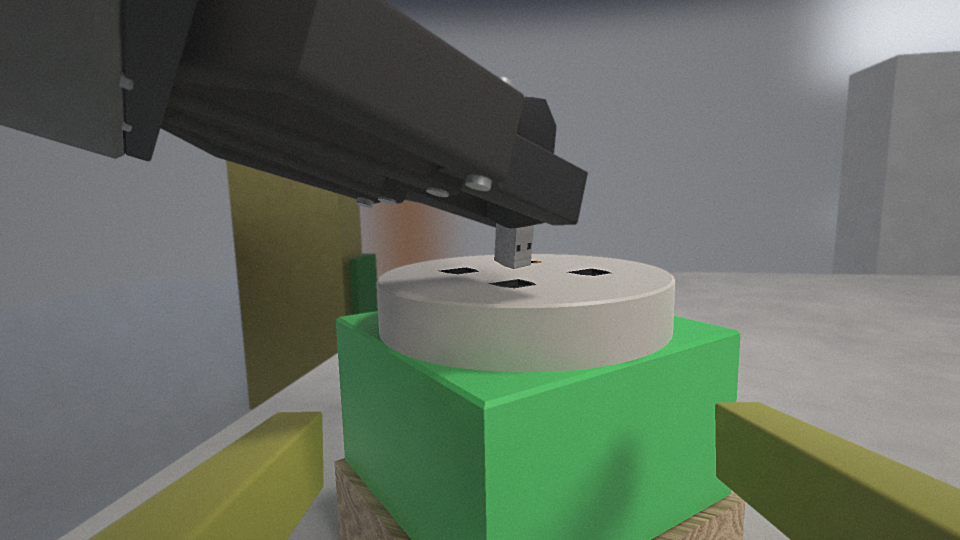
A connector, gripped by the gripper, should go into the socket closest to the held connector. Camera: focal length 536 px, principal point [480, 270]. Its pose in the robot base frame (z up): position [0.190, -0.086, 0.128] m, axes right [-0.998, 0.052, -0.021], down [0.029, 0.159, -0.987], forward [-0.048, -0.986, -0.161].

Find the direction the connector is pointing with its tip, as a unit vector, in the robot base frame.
[0.05, -0.24, -0.97]
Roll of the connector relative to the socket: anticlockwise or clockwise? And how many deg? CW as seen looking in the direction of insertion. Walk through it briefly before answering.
Across its tip, its midline runs from [501, 265] to [525, 260]
Matched to the socket, that would run from [501, 265] to [525, 260]
So it's rolled about 0°
Final answer: 0 degrees
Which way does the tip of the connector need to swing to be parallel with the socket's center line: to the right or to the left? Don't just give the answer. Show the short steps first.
Tip at [514, 262]
30 mm back along its center line: [522, 150]
If it were straight, that would be at [512, 148]
The difference has a component of 9.0 px to the right
At about 3.97 px/mm, that's 9.0 / 3.97 = 2.3 mm
Its upper end leans asin(2.3 / 30) = 4° that way, so its tip points to the left
Final answer: right
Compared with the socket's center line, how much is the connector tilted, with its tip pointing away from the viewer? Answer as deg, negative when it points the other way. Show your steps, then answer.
If it were straight, the connector would be seen about 81° from end-on
It's seen about 68° from end-on
Its upper end leans 81 - 68 = 13° toward the viewer, so its tip points away from the viewer
Final answer: +13
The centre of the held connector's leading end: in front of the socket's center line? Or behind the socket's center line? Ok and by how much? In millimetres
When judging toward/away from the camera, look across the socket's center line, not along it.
0.0 mm
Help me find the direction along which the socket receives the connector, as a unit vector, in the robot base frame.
[0.00, 0.00, -1.00]
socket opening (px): [514, 283]
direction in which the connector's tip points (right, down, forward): [-0.04, 0.92, 0.39]
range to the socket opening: 14.5 cm
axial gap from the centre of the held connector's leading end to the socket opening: 5.7 mm
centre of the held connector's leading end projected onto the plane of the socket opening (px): [514, 283]
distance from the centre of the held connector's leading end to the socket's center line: 0.0 mm
